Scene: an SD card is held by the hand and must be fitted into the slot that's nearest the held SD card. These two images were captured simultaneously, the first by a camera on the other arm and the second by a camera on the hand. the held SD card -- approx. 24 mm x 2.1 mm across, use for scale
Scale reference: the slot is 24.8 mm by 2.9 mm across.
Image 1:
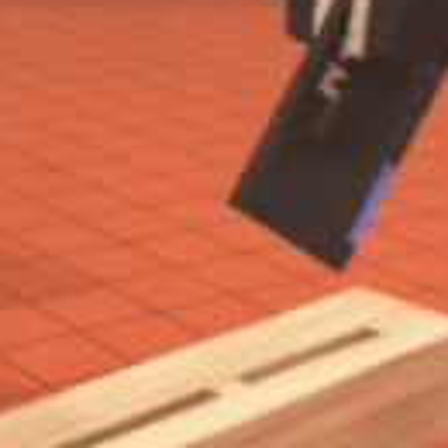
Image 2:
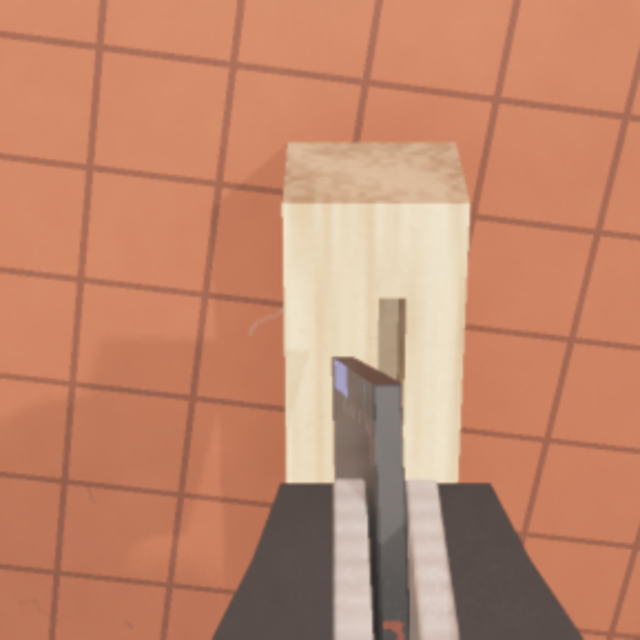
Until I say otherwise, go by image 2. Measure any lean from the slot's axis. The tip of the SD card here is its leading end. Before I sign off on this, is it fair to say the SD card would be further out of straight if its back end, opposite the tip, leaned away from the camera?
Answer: No

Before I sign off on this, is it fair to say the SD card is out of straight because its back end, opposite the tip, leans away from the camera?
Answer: No

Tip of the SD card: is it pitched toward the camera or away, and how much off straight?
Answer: Away, 31°

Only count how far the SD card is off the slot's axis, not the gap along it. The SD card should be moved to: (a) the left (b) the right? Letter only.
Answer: b

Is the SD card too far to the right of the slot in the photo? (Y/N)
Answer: N

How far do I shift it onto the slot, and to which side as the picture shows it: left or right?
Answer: 4.9 mm to the right

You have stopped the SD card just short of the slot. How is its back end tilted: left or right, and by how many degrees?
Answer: Right, 7°

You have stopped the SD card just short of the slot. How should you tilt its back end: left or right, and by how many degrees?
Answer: Left, 7°
